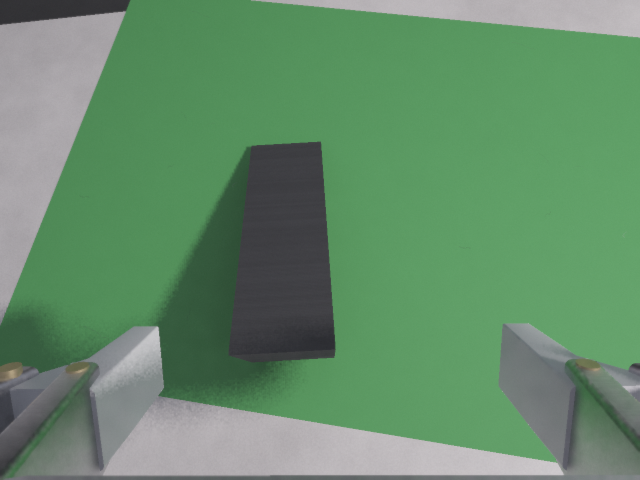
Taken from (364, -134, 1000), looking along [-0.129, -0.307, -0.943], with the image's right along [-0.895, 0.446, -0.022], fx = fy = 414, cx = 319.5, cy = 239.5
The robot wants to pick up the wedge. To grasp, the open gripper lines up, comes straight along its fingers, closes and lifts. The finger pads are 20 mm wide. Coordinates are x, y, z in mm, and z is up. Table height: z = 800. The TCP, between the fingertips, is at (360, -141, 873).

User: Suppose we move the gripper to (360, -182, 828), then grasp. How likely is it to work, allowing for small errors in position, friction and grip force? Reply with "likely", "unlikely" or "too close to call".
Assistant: likely
